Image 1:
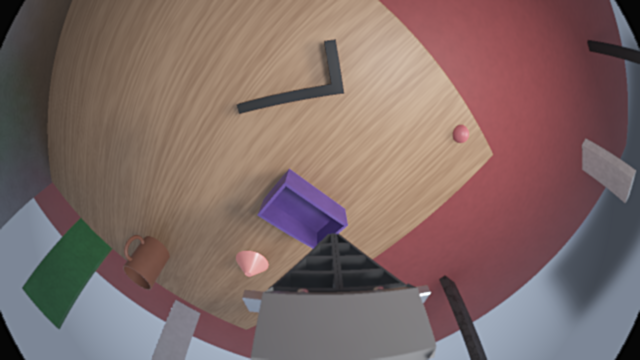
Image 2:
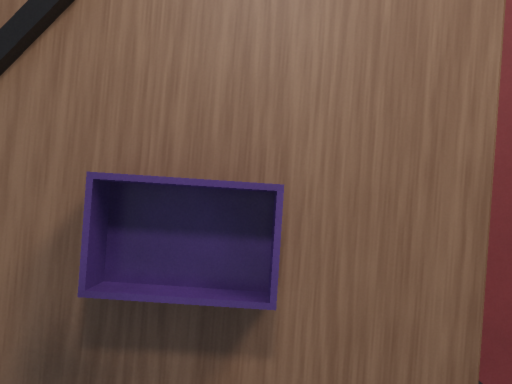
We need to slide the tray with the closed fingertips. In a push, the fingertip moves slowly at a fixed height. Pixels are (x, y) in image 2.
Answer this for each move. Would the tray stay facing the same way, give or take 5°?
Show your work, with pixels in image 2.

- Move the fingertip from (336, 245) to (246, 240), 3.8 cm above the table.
Center of mass: (186, 238)
Looking along the push, its line passes 0.2 cm right of the center of mass.
That leaves almost no lever to turn it.
Answer: Yes
